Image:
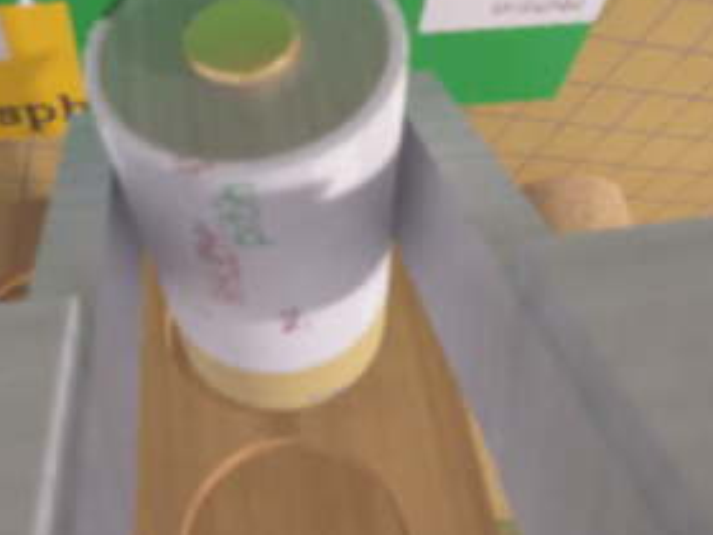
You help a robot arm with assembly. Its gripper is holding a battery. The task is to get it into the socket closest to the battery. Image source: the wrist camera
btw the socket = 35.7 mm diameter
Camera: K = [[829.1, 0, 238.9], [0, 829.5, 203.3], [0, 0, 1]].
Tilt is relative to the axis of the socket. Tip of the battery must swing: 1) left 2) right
1

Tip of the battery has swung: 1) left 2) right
2

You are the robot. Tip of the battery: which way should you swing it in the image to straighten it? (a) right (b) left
b

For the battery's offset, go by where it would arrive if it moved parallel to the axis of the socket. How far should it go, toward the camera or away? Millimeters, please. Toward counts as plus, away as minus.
-5.9 mm

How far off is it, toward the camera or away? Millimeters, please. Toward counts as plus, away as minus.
+5.9 mm

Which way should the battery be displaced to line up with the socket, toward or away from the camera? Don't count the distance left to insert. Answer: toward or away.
away

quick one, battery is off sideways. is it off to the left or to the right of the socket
to the right
